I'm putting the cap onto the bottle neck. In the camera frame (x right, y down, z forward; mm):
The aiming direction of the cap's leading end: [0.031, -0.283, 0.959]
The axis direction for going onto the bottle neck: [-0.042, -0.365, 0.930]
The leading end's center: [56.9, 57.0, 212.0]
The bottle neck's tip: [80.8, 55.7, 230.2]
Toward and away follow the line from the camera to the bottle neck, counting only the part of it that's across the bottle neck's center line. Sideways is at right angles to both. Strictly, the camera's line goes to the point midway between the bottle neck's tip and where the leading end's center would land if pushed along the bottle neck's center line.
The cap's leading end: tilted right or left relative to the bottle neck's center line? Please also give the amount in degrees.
1° right
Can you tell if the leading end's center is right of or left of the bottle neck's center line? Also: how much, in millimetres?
18.5 mm left
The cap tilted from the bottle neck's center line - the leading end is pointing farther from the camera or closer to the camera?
farther
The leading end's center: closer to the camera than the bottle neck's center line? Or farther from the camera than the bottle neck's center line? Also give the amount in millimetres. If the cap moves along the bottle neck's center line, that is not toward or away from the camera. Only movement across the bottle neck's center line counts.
17.0 mm closer
